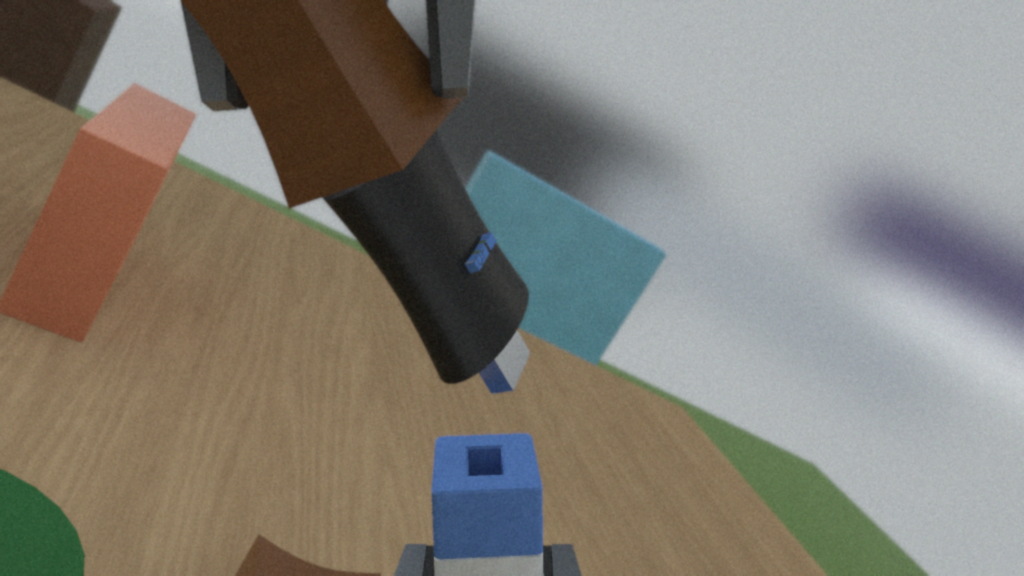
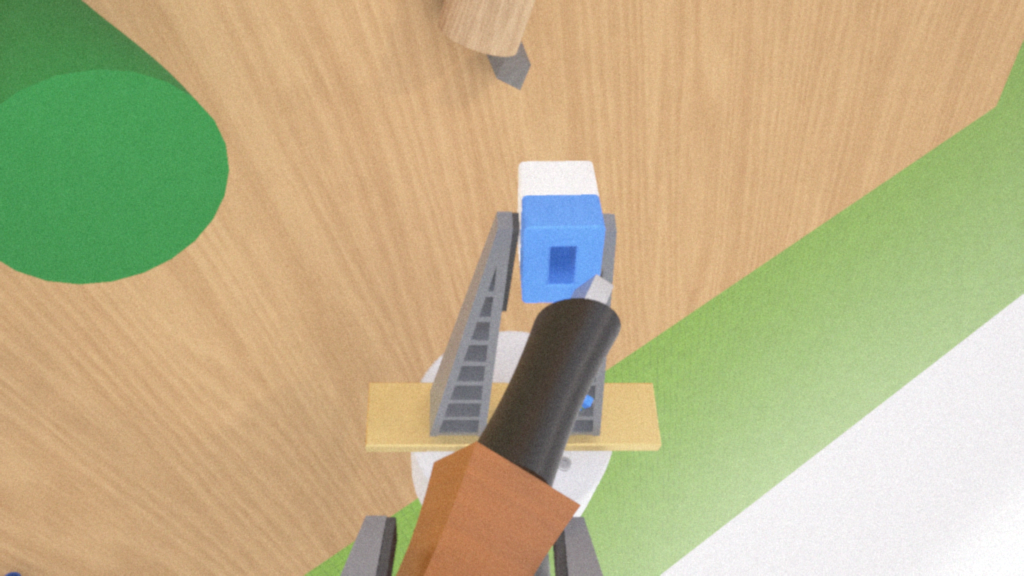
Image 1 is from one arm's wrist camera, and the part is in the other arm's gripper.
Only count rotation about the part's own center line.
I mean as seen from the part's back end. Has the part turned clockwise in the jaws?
Yes
